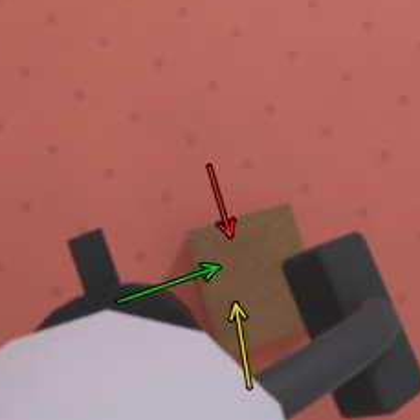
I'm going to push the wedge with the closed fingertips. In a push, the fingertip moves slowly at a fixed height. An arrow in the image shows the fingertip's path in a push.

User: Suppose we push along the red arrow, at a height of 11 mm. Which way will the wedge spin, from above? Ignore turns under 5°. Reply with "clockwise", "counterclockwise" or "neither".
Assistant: neither

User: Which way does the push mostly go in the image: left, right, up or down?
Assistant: down

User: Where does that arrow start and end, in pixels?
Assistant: From (209, 165) to (230, 235)
